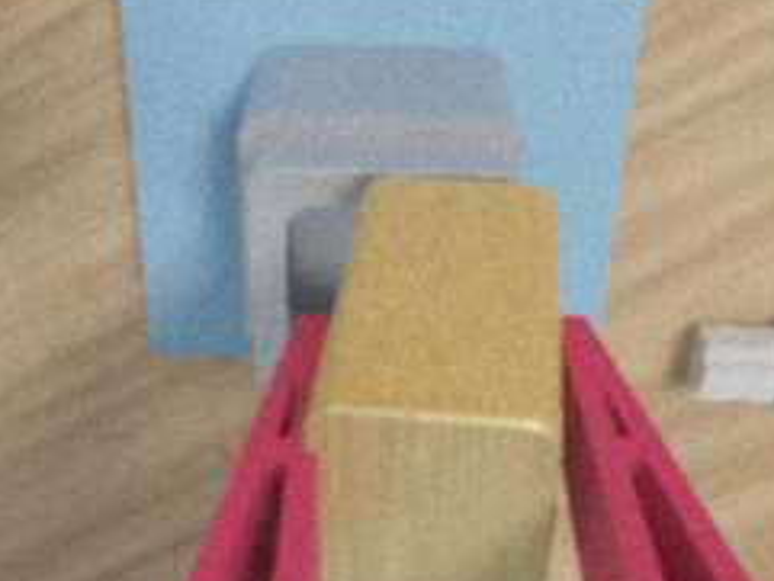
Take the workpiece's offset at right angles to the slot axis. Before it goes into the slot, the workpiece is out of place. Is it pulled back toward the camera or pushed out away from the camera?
Pulled back

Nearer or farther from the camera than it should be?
nearer

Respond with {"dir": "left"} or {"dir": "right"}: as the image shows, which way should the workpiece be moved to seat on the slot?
{"dir": "left"}

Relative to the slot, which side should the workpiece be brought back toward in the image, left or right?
Left

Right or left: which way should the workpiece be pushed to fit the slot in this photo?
It should be pushed to the left.

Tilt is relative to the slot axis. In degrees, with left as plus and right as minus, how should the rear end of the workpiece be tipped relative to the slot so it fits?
-7°

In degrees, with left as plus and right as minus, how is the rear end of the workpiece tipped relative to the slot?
+7°

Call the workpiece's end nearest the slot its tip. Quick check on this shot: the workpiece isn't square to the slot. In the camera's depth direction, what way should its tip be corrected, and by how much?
Away from the camera, 2°

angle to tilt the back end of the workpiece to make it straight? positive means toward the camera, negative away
+2°

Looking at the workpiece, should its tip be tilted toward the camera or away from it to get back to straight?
away
